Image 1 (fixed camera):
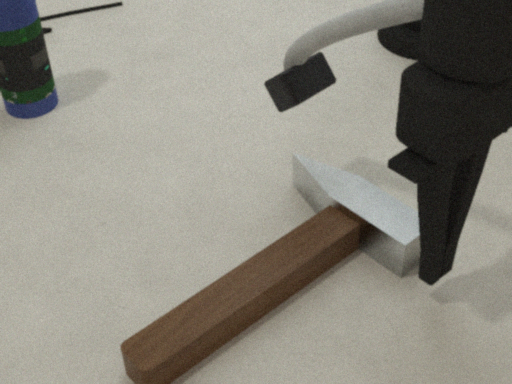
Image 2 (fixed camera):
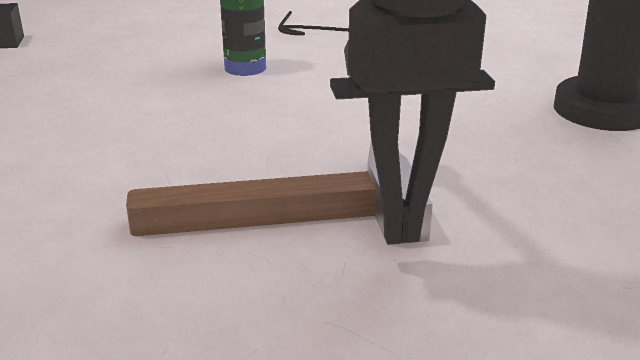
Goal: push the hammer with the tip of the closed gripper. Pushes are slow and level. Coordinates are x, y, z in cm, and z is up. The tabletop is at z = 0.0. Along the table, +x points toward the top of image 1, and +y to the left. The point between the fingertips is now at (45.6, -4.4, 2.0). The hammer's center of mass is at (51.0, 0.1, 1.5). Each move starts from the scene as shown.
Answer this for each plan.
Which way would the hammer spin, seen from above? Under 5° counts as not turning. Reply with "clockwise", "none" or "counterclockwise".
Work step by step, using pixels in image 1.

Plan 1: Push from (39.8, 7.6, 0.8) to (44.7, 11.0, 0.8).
Center of mass: (354, 221)
Path: (241, 364) to (188, 302)
Looking along the push, its line passes 12.6 cm left of the center of mass.
Pushing on the left turns it clockwise.
Answer: clockwise

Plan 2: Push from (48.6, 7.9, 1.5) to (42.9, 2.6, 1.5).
Center of mass: (354, 221)
Path: (239, 248) to (325, 313)
Looking along the push, its line passes 7.3 cm right of the center of mass.
Pushing on the right turns it counterclockwise.
Answer: counterclockwise

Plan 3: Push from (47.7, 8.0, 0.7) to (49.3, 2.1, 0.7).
Center of mass: (354, 221)
Path: (237, 266) to (326, 247)
Looking along the push, its line passes 1.1 cm right of the center of mass.
Pushing on the right turns it counterclockwise.
Answer: counterclockwise

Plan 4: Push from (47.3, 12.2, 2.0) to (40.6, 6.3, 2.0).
Center of mass: (354, 221)
Path: (170, 259) to (264, 340)
Looking along the push, its line passes 11.5 cm right of the center of mass.
Pushing on the right turns it counterclockwise.
Answer: counterclockwise

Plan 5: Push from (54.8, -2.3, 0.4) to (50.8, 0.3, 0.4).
Center of mass: (354, 221)
Path: (382, 196) to (351, 235)
The line of the push goes through the center of mass.
That leaves almost no lever to turn it.
Answer: none
